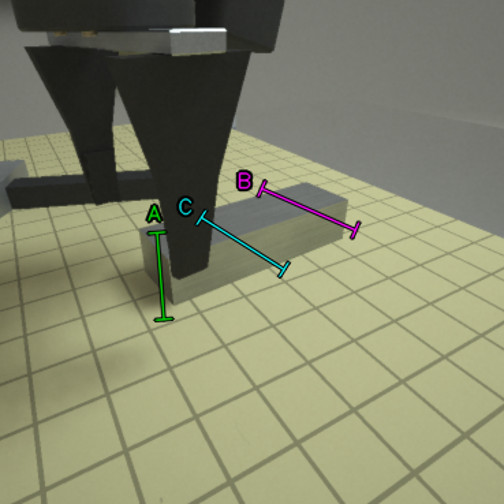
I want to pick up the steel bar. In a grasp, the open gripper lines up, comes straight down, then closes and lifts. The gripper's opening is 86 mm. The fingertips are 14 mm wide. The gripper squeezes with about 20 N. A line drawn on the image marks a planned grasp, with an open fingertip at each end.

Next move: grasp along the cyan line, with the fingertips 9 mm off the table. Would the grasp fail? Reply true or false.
false
